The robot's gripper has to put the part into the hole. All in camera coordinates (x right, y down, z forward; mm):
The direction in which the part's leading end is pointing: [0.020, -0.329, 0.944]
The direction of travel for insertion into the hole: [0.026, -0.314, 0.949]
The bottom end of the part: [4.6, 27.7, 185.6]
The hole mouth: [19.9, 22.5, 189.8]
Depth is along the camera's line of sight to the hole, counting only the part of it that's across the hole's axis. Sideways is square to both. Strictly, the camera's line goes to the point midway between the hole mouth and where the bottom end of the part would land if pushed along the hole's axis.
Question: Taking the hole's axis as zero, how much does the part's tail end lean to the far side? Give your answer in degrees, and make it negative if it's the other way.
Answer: 1
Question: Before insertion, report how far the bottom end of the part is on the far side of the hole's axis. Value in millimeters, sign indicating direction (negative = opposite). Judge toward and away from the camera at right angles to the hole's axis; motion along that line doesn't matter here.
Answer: 2
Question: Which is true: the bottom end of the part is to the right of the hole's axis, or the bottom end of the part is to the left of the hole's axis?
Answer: Left
